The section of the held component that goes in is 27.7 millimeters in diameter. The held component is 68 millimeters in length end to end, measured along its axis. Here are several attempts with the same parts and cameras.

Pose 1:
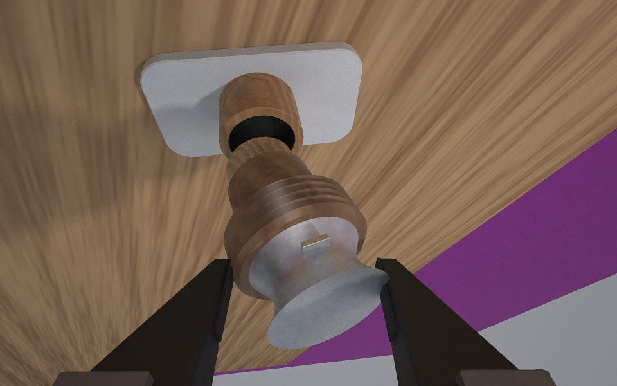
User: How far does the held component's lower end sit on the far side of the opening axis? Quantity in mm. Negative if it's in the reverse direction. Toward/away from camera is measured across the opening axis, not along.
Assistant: -0.6
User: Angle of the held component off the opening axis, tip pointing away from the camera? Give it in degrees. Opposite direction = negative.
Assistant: 9
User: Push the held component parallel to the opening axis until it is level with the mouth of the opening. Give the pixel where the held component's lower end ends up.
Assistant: (256, 141)

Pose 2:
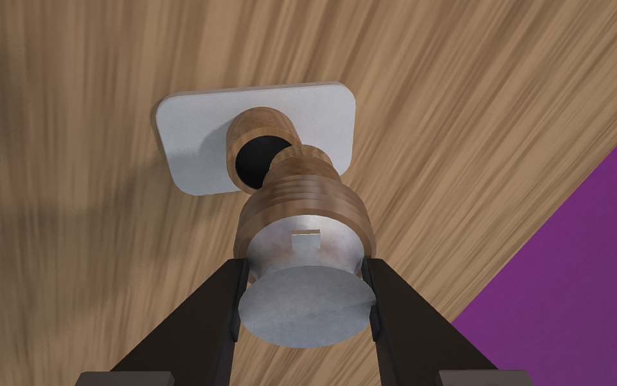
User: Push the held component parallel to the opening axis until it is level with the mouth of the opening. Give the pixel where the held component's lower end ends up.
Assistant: (296, 157)

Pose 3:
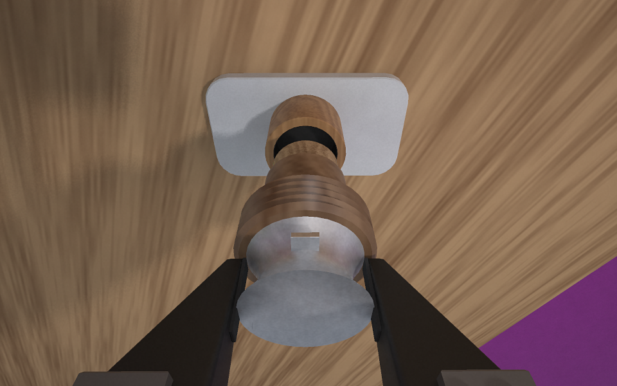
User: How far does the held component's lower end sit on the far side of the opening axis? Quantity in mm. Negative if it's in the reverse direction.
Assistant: 0.0
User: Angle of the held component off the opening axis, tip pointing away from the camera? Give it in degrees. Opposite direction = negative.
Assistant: 0
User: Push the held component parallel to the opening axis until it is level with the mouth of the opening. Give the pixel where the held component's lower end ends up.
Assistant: (305, 155)

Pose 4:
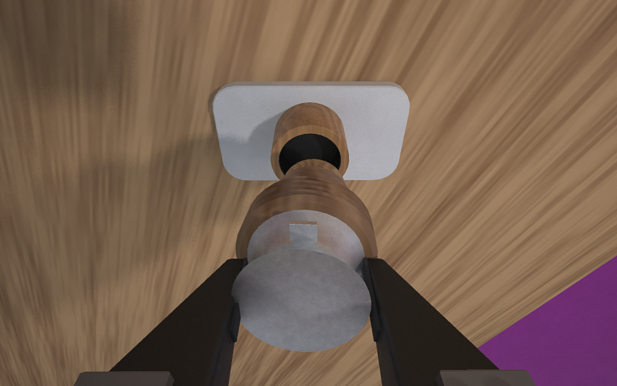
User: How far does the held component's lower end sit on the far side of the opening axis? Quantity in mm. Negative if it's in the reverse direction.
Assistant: 4.9
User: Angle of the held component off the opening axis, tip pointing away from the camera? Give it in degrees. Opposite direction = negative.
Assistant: 11
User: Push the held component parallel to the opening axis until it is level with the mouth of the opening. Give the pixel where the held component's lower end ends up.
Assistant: (313, 170)
